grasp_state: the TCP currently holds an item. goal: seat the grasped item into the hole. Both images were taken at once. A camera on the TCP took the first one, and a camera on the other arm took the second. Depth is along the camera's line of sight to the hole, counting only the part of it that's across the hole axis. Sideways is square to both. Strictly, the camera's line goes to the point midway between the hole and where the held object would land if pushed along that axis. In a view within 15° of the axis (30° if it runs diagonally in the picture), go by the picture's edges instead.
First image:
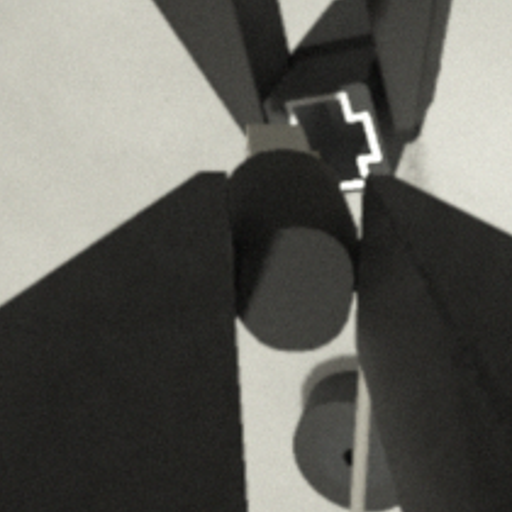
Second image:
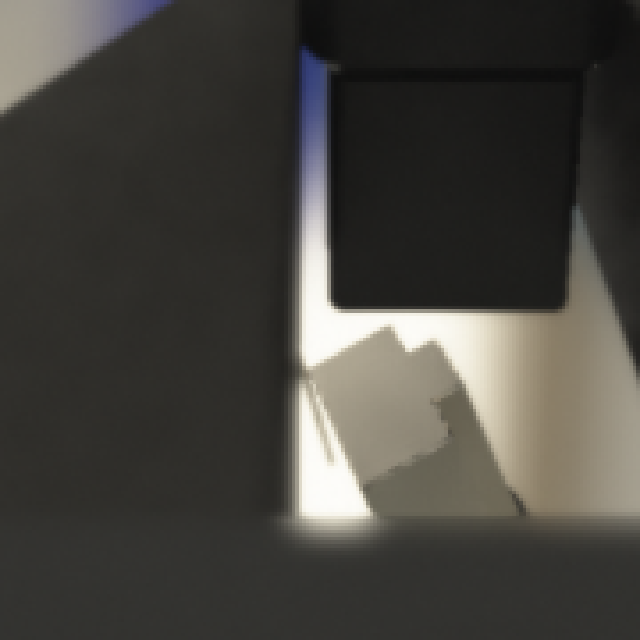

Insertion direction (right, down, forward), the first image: [0.33, -0.29, 0.90]
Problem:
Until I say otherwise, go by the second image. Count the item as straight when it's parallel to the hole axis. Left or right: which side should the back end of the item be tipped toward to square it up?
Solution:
Left
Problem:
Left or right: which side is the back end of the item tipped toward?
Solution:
Right
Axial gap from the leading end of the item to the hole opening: 11.9 mm
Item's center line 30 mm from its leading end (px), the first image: (294, 279)
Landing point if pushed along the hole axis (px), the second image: (379, 250)
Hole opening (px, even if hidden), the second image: (437, 225)
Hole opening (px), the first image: (328, 143)
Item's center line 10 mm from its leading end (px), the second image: (425, 509)
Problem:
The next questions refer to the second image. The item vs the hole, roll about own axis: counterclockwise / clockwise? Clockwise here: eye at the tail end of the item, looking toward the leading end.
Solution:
Clockwise
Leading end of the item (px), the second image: (375, 399)
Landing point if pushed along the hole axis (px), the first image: (296, 131)
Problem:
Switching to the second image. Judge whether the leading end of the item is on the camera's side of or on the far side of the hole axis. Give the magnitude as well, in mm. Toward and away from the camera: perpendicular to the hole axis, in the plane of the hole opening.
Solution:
Camera's side, 2.7 mm
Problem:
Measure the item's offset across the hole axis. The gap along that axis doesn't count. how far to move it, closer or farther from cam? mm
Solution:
farther, 2.7 mm
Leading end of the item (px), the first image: (272, 169)
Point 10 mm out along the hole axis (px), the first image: (310, 176)
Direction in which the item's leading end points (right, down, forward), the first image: [0.00, -0.18, 0.98]
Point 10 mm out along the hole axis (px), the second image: (432, 348)
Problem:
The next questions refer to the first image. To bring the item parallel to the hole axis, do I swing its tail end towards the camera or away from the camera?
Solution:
Away
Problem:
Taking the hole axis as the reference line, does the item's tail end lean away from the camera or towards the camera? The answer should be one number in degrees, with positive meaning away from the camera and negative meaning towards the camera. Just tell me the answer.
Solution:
-15
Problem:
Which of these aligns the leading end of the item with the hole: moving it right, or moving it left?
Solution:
Right
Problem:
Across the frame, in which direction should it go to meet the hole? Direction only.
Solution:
right
